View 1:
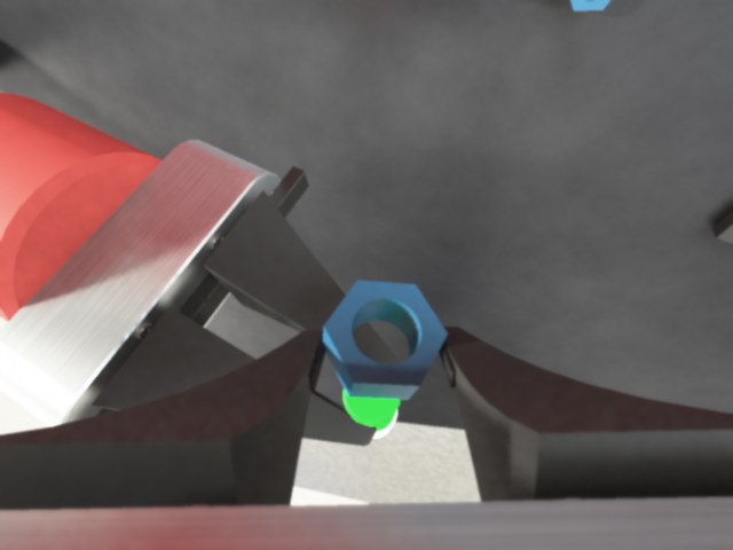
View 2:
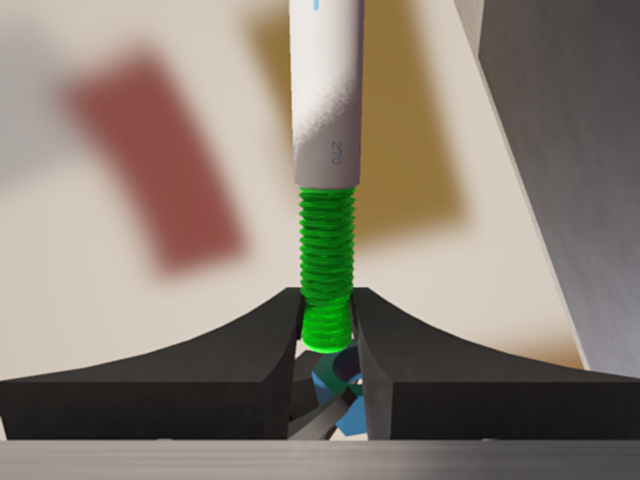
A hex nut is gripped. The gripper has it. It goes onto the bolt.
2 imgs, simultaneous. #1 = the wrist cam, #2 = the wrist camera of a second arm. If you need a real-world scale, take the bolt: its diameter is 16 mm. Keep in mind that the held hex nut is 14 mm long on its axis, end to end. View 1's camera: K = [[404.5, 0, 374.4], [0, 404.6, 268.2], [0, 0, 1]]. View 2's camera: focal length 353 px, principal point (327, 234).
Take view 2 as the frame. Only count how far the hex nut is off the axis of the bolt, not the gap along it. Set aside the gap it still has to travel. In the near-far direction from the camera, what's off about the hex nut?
It's too near the camera.

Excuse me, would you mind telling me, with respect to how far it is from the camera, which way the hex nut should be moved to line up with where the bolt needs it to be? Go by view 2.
Farther from the camera

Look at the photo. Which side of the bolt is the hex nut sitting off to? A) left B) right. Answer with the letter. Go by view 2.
B

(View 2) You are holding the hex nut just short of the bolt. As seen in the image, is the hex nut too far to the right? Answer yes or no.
Yes

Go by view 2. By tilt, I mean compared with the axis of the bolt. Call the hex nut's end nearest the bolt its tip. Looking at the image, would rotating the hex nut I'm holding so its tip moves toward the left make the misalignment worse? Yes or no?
Yes

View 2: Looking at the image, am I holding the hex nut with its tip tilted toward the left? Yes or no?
Yes

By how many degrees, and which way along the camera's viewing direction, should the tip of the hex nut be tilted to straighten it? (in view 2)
5° away from the camera

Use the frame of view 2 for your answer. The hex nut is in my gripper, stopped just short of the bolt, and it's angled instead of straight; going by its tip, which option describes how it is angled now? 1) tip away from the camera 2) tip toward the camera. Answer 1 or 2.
2

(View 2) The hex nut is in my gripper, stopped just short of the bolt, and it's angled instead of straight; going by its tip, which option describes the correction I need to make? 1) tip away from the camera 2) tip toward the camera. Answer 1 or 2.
1
